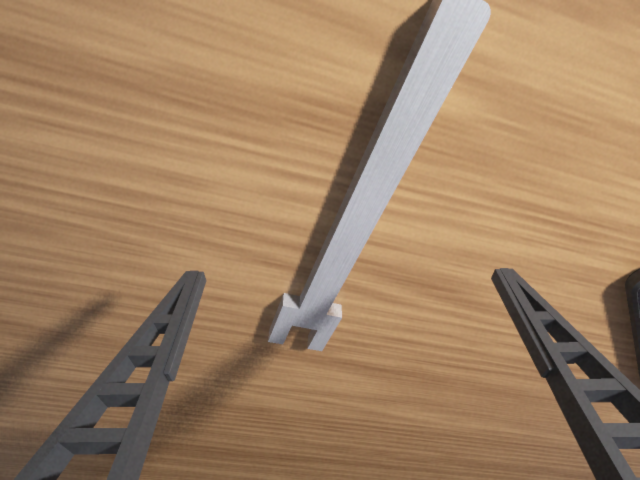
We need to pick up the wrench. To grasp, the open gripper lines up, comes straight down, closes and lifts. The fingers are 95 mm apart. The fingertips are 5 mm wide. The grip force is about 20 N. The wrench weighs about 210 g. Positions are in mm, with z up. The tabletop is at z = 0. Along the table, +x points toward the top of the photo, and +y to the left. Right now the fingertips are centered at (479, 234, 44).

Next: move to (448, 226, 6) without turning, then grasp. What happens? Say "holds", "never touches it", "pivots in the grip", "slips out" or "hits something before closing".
holds

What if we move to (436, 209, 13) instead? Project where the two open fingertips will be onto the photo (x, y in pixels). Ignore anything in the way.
(292, 290) and (491, 288)

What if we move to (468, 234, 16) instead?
(227, 245) and (458, 243)

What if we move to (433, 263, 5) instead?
(184, 283) and (375, 281)

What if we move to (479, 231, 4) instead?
(234, 205) and (462, 203)

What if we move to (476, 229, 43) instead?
(222, 279) and (503, 276)

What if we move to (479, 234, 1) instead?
(229, 201) and (454, 200)

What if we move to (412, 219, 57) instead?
(267, 406) and (489, 404)
